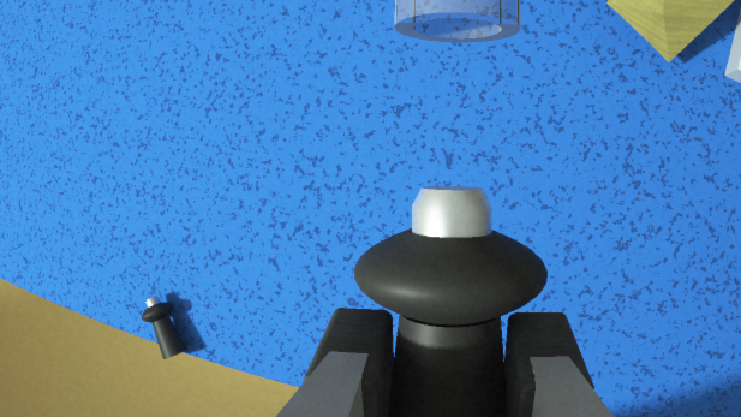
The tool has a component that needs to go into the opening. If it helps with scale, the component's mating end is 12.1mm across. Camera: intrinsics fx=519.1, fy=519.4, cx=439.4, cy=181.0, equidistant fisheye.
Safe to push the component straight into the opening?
Yes. It's lined up and straight, so push it straight in.
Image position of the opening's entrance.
(457, 29)
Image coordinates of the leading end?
(452, 188)
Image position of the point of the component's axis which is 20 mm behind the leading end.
(449, 316)
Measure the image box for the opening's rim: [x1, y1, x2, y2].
[413, 17, 501, 38]
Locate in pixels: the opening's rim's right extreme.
(501, 30)
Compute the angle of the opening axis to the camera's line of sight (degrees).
76
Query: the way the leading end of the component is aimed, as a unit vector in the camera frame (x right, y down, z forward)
[0.02, -1.00, -0.05]
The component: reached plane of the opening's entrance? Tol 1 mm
no
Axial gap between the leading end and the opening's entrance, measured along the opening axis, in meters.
0.0241 m
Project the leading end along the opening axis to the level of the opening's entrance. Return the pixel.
(454, 29)
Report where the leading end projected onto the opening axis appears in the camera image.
(454, 188)
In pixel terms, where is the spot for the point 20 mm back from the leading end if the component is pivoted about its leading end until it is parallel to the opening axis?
(449, 316)
